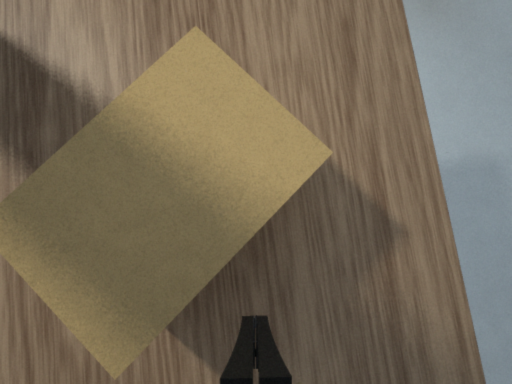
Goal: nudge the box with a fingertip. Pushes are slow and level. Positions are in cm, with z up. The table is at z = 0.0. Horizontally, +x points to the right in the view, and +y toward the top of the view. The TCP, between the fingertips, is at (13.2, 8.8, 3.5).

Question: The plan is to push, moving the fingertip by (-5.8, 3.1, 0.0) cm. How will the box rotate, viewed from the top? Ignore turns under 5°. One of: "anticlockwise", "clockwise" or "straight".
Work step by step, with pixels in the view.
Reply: The push goes from (255, 327) to (161, 274).
In the view, it goes mostly left.
The center of mass is at (176, 194).
The push's line passes below the center of mass.
Pushing left, below the center of mass, turns it clockwise.
Answer: clockwise
